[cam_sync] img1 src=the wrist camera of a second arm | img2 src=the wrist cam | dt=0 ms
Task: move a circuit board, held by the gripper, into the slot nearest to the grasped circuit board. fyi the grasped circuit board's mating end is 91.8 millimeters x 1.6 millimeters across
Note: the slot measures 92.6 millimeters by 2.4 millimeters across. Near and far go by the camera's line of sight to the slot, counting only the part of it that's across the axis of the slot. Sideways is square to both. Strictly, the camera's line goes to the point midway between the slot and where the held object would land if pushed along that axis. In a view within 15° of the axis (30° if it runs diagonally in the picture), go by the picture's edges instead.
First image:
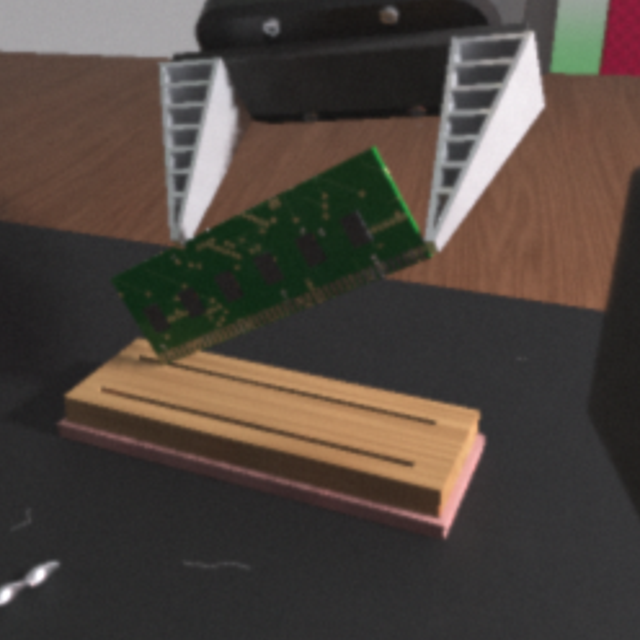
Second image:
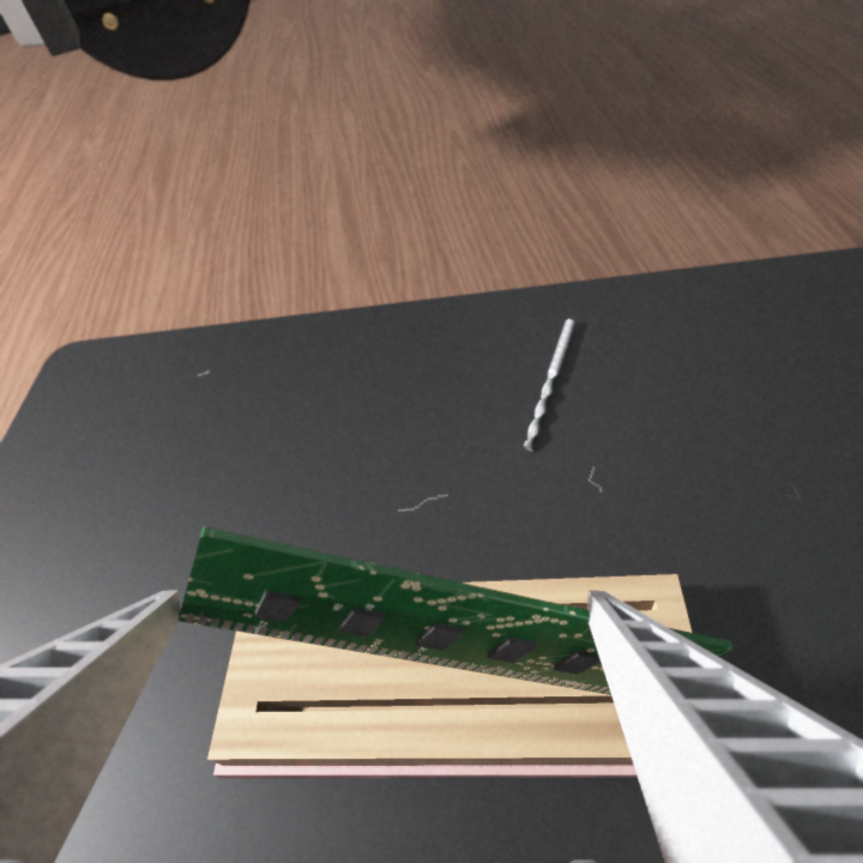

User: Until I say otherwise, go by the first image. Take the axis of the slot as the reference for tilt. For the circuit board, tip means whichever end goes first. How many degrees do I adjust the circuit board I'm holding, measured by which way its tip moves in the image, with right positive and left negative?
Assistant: -29.2°
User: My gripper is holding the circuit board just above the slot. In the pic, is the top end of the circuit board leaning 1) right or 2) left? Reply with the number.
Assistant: 2
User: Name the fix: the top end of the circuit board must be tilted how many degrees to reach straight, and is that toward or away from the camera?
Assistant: 11.4 degrees toward the camera
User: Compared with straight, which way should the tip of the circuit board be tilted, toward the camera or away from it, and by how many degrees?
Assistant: Away from the camera, 11.4°
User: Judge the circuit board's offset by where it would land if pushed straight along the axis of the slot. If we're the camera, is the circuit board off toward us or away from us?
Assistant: toward us
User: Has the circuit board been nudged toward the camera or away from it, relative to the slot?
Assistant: Toward it
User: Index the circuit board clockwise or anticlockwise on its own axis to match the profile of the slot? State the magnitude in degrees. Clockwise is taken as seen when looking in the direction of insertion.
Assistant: 0.0°
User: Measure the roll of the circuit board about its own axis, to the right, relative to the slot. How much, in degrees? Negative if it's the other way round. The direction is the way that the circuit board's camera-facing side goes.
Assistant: 0.0
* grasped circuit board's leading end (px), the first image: (284, 316)
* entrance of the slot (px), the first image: (276, 387)
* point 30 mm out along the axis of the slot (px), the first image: (276, 290)
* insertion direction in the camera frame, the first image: [0.00, 0.91, 0.41]
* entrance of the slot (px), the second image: (458, 703)
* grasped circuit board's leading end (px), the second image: (428, 660)
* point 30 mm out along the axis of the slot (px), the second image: (441, 659)
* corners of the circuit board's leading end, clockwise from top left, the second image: (194, 615), (616, 688), (618, 696), (191, 624)
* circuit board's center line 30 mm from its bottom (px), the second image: (504, 596)
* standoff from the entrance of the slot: 23.8 mm
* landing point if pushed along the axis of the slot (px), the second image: (443, 694)
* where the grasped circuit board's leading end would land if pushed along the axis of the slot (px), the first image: (284, 393)
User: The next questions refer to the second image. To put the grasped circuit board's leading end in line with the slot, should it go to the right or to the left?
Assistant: right
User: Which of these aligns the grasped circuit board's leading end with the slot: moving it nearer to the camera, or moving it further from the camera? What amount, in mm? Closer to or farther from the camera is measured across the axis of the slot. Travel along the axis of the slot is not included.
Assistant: nearer, 3.0 mm
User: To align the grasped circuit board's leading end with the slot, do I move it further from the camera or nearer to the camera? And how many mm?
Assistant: nearer, 3.0 mm
